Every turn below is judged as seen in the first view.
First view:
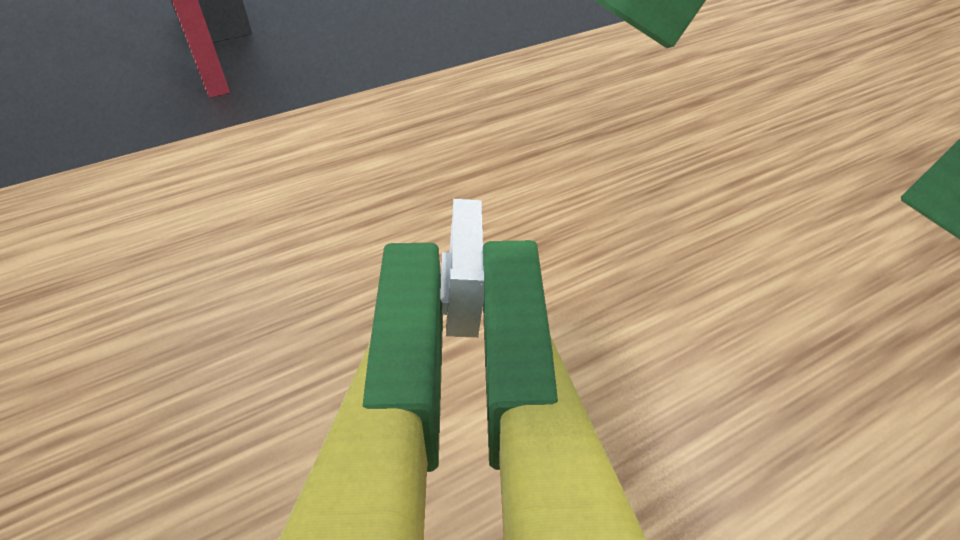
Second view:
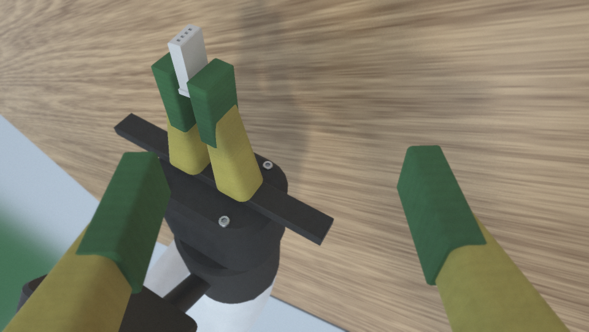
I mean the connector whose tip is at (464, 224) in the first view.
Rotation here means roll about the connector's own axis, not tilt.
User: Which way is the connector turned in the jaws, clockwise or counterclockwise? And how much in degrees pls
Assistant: 6 deg clockwise
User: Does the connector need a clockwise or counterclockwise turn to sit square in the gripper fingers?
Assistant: counterclockwise
